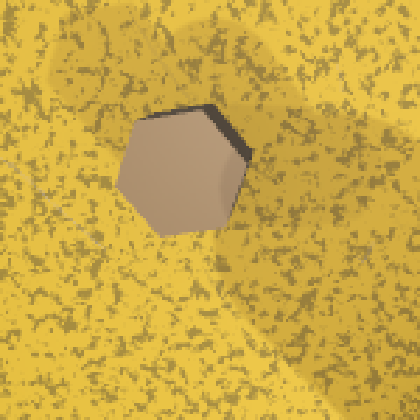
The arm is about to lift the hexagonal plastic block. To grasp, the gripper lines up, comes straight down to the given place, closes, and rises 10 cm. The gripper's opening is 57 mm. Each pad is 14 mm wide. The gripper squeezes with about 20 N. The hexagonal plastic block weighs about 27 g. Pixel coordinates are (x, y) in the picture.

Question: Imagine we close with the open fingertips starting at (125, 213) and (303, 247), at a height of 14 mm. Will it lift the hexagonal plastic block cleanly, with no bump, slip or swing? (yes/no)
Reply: no
